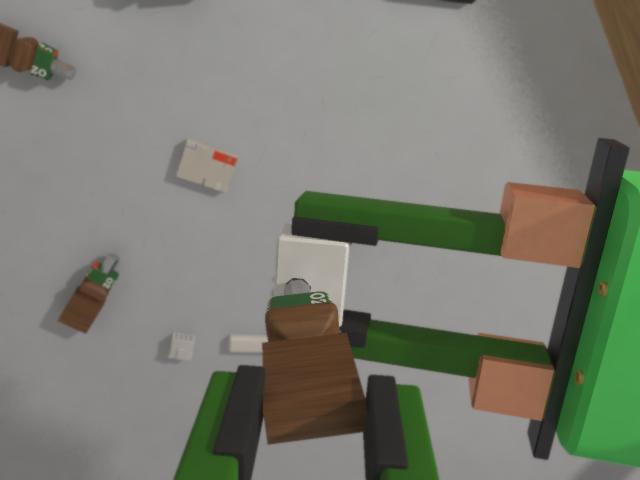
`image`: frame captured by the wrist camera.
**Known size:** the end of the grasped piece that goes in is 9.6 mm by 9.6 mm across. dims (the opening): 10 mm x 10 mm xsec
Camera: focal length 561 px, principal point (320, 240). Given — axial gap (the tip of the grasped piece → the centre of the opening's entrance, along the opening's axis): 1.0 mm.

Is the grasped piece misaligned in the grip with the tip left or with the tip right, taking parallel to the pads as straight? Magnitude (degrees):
8° left

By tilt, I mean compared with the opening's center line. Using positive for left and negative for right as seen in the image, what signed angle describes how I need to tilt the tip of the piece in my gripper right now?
-10°

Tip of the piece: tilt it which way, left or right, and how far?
10° to the right
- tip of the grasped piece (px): (297, 291)
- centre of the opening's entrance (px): (297, 290)
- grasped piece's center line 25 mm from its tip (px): (301, 323)
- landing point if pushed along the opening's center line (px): (297, 290)
